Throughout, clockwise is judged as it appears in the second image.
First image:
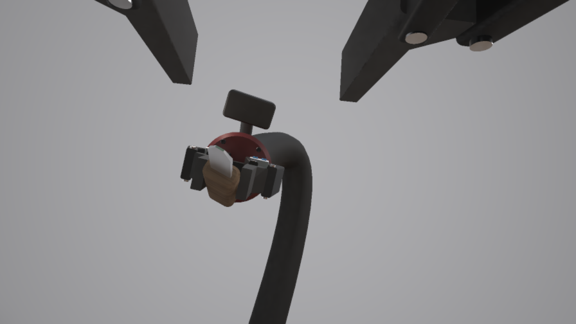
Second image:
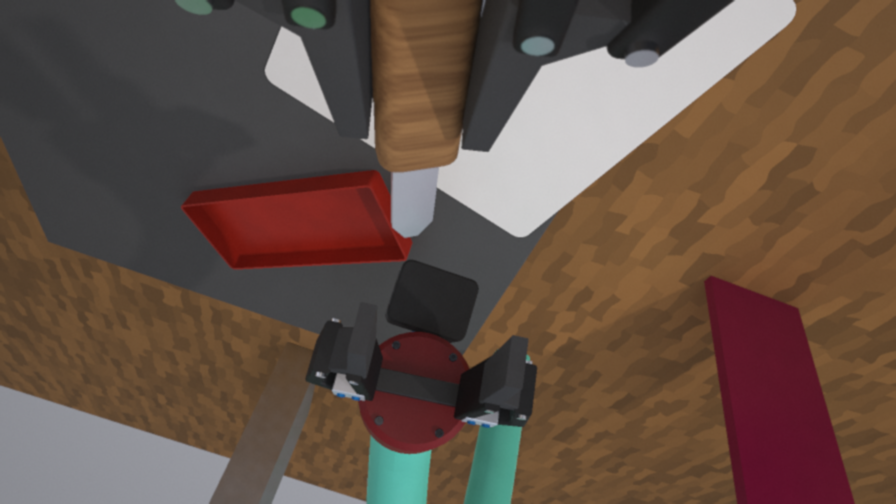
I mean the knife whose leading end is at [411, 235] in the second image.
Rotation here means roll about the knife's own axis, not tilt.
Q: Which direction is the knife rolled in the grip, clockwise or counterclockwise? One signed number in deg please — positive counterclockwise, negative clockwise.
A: 17
